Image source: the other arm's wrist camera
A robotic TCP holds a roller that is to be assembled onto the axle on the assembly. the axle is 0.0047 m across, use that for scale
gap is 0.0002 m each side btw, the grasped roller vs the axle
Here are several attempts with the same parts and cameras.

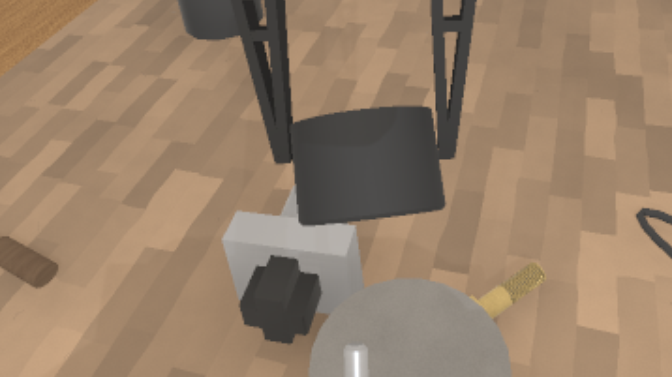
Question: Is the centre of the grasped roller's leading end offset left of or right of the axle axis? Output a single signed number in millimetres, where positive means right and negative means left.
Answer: 4.1
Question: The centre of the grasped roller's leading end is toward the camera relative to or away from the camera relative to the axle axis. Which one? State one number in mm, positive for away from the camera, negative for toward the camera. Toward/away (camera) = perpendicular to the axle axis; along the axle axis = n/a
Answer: -1.3
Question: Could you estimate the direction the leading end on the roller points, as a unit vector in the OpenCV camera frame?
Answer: [0.11, 0.96, -0.26]

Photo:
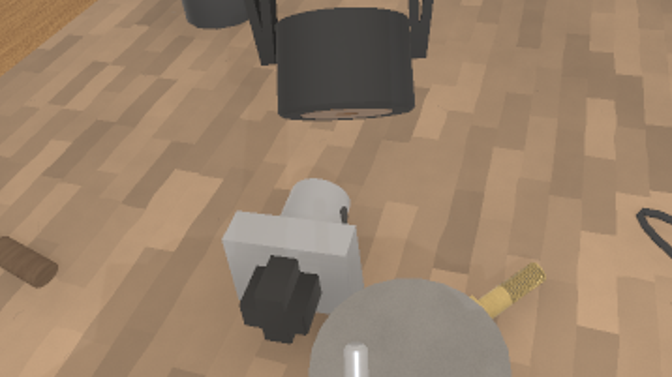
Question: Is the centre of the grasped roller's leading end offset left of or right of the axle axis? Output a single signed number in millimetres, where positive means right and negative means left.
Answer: -0.7
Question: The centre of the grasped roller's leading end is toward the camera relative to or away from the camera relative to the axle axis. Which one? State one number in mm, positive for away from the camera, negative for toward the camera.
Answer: 4.3
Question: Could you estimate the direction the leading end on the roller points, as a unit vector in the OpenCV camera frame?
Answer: [0.05, 0.97, -0.23]

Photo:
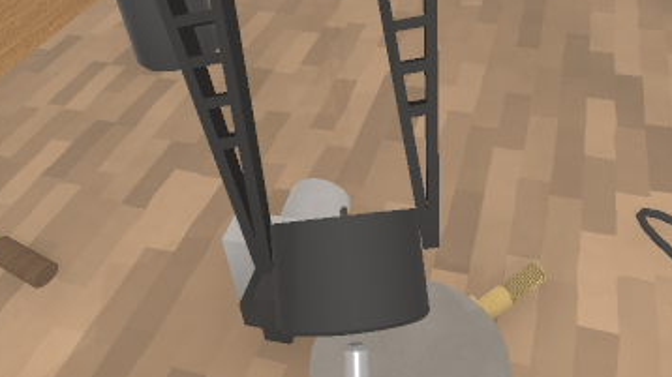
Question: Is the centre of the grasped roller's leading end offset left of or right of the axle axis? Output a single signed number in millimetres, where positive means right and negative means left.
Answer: -0.1
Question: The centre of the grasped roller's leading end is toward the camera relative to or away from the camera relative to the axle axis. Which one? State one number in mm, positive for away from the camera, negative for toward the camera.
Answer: -1.7
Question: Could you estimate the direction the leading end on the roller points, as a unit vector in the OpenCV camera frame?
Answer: [0.11, 0.95, -0.28]

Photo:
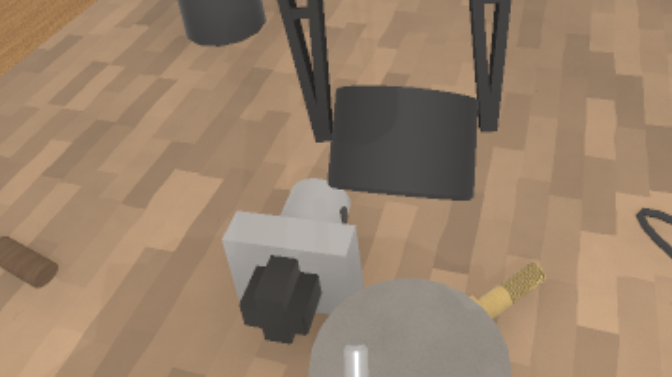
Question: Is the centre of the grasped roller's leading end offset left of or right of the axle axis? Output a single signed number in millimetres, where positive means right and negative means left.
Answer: 9.8
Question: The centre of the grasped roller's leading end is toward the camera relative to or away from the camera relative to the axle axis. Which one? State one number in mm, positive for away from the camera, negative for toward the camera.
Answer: -0.4
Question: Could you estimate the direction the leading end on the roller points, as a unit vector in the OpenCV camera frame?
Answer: [-0.09, 0.97, -0.21]

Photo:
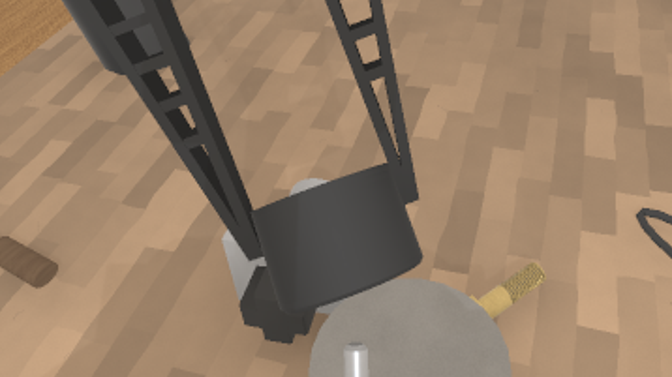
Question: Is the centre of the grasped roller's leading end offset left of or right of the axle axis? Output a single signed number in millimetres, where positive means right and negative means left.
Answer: -0.1
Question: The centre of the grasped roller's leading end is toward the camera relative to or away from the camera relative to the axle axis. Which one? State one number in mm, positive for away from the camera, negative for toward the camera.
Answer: -1.5
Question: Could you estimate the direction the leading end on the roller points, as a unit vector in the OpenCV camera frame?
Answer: [0.33, 0.91, -0.24]

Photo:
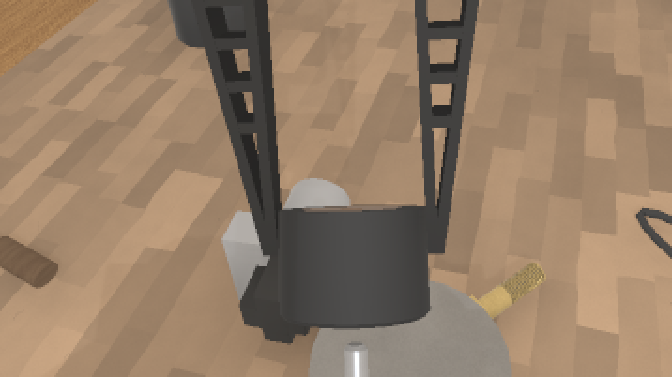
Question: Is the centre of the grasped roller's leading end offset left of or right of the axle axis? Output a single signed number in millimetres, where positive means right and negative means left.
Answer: 0.0
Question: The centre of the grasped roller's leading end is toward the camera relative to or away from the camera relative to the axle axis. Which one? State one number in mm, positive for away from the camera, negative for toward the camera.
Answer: 0.0
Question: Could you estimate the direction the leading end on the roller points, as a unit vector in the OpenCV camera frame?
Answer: [0.02, 0.97, -0.22]
